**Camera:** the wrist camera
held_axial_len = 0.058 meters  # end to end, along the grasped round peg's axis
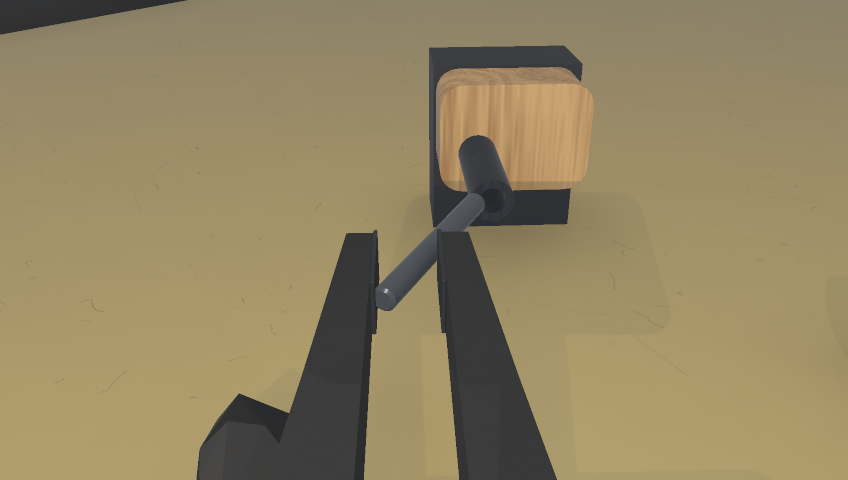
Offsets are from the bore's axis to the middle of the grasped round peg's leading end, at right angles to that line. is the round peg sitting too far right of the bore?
no

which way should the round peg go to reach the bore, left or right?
right

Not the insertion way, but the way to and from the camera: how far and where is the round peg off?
2.5 mm too close to the camera

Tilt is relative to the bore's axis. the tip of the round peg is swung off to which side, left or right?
right
